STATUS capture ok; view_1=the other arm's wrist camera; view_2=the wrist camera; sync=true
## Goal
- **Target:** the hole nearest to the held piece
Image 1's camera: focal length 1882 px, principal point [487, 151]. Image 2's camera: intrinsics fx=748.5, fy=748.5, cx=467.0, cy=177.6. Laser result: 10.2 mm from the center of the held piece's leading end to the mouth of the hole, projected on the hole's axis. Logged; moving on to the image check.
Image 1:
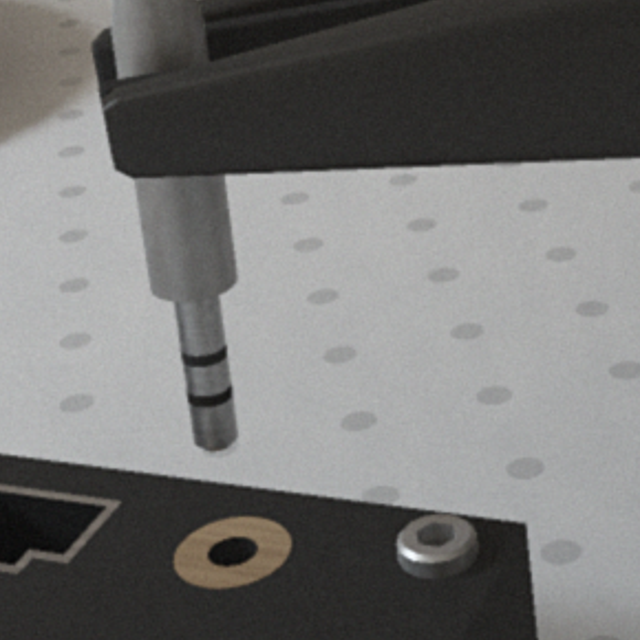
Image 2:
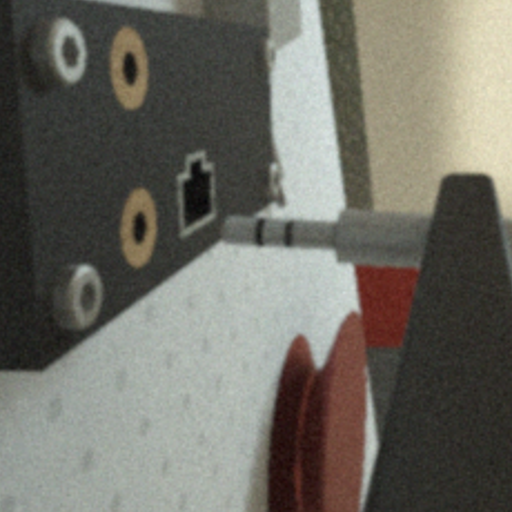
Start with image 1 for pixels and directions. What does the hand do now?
It's lined up and straight, so push it straight in.
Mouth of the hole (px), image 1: [232, 551]
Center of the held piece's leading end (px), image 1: [217, 443]
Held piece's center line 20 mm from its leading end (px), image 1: [184, 210]
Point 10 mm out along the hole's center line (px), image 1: [214, 446]
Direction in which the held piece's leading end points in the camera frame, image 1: [0.07, 0.93, 0.37]
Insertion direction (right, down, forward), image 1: [0.09, 0.91, 0.40]
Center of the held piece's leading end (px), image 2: [223, 230]
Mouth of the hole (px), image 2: [139, 227]
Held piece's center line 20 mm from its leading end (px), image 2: [389, 238]
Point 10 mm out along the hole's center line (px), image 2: [222, 228]
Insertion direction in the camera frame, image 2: [-1.00, -0.01, 0.00]
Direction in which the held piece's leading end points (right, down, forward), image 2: [-1.00, -0.05, 0.00]
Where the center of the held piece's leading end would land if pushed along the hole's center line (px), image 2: [138, 229]
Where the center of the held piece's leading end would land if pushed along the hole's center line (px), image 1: [235, 551]
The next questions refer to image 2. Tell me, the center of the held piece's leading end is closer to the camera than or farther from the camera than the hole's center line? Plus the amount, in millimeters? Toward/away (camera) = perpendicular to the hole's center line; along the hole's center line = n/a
0.2 mm closer
